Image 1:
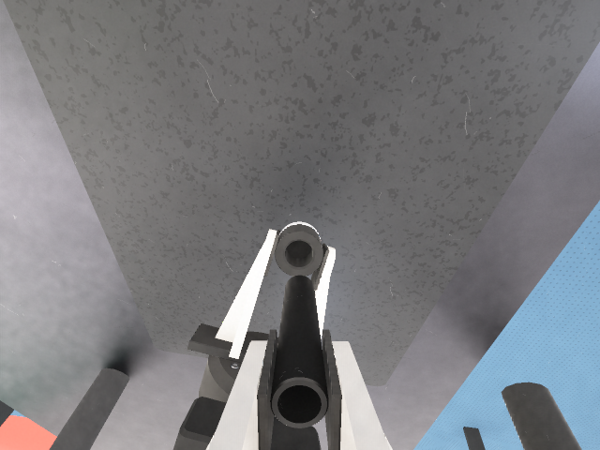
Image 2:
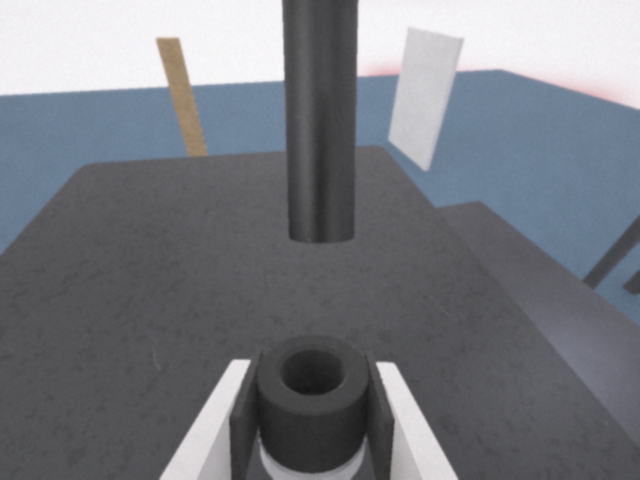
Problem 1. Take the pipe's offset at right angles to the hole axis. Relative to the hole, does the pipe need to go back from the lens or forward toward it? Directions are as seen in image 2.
Back from the lens, 4 mm.
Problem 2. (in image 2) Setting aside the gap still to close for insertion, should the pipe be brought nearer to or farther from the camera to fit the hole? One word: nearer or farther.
farther
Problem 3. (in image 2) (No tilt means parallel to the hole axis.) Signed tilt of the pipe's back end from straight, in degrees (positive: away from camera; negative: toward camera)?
+3.4°
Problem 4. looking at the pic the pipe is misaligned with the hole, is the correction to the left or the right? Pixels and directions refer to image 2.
to the left
